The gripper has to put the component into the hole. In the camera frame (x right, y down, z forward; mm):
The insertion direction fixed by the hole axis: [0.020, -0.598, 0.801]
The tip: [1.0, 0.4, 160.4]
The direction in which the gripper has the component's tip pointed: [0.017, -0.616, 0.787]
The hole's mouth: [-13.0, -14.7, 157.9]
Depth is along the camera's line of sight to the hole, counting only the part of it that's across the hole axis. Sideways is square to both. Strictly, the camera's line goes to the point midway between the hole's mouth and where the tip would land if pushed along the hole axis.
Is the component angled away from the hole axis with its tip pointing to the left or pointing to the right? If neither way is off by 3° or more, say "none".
none
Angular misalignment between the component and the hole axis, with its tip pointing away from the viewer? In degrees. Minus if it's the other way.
-1
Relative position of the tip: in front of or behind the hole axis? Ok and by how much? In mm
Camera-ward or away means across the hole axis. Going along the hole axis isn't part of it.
Behind, 12.2 mm
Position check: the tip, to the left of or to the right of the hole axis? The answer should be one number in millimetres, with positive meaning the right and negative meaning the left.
15.4
